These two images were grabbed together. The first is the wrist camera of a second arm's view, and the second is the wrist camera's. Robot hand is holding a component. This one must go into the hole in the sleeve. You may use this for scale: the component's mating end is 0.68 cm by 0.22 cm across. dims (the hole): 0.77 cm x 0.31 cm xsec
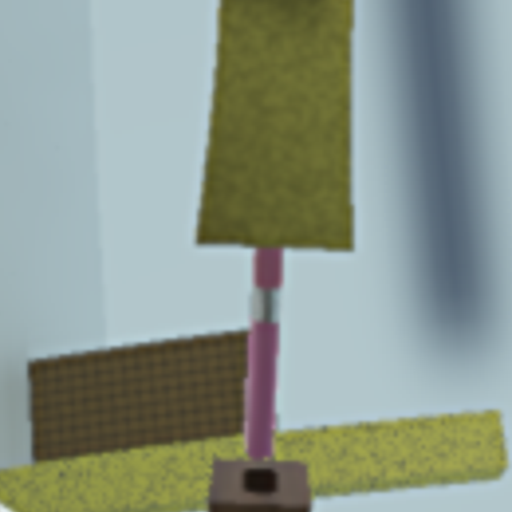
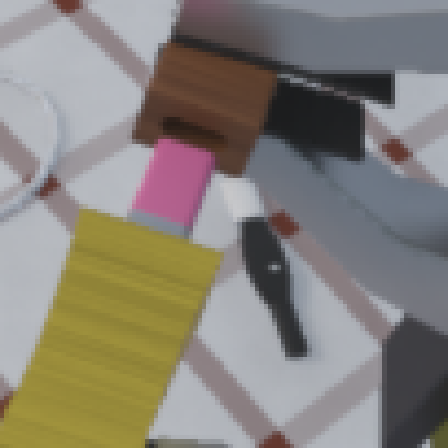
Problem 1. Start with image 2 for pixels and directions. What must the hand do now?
Roll the component 4 deg clockwise, as seen from its back end. Then guide it straight in.
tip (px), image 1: (258, 449)
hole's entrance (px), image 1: (260, 480)
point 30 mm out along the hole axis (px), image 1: (278, 132)
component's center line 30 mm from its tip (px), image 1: (276, 98)
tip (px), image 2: (187, 152)
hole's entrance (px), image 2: (194, 134)
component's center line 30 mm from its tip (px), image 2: (107, 359)
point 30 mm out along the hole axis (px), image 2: (118, 335)
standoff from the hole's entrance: 3 mm
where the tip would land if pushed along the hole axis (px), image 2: (193, 136)
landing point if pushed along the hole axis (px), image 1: (256, 480)
